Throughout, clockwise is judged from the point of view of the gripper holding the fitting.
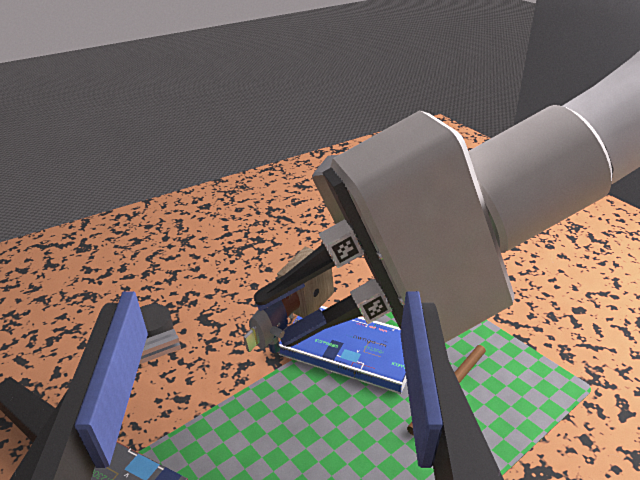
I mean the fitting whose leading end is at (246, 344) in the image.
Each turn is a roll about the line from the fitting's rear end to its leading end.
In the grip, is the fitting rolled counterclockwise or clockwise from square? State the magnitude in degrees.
counterclockwise, 18.1 degrees
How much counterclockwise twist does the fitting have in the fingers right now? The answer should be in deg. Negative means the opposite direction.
18.1
